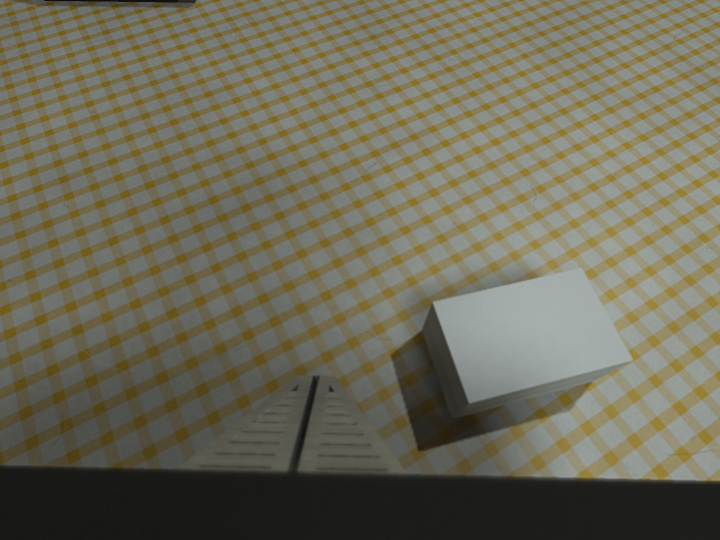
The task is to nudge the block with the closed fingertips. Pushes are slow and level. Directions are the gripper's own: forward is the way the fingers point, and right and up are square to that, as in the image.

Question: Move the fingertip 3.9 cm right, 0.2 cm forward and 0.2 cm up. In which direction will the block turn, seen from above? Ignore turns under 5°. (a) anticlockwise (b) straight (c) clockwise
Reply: a

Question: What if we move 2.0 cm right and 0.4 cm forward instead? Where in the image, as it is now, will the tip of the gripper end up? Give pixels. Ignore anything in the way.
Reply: (395, 382)

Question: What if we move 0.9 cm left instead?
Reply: (279, 387)
